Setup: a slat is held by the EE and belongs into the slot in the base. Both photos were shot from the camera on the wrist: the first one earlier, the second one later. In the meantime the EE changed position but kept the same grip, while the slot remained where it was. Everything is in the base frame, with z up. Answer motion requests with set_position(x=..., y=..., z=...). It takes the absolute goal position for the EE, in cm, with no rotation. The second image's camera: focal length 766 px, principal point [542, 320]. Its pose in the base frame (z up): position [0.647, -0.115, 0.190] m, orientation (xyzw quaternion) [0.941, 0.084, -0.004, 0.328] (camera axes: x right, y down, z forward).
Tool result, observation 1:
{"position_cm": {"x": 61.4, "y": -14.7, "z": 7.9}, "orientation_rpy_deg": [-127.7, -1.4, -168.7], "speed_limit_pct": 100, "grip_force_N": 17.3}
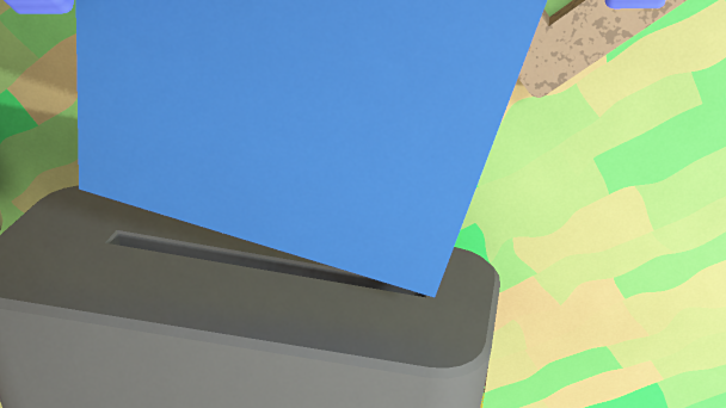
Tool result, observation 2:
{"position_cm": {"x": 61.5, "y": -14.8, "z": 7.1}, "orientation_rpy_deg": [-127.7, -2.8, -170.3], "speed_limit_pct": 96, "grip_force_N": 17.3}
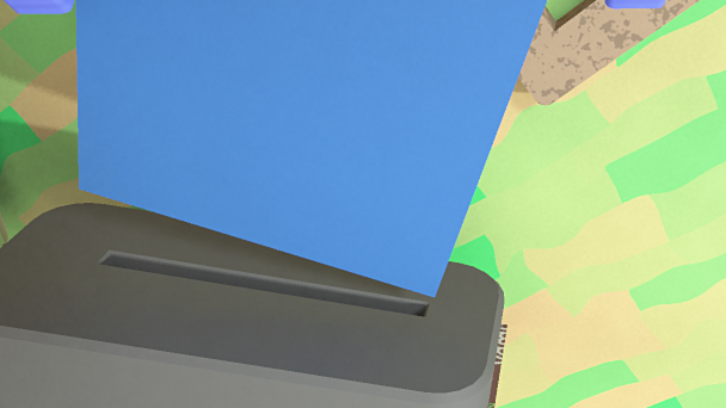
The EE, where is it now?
{"x": 61.5, "y": -14.8, "z": 7.1}
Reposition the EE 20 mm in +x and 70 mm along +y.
set_position(x=63.5, y=-7.8, z=7.1)
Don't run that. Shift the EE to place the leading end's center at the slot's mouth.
set_position(x=61.1, y=-16.4, z=6.4)
